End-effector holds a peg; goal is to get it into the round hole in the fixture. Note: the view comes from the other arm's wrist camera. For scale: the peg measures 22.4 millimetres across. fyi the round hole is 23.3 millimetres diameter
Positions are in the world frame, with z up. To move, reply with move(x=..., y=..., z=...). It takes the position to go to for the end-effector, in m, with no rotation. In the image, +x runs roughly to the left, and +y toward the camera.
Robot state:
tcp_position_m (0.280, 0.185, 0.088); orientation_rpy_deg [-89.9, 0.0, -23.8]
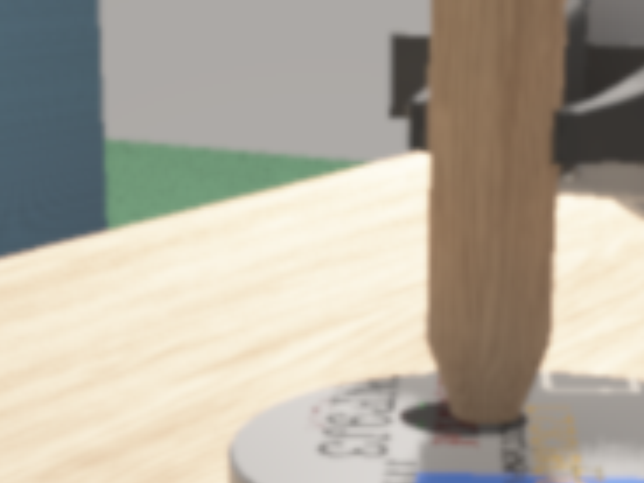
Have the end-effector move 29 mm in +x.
move(x=0.309, y=0.185, z=0.088)
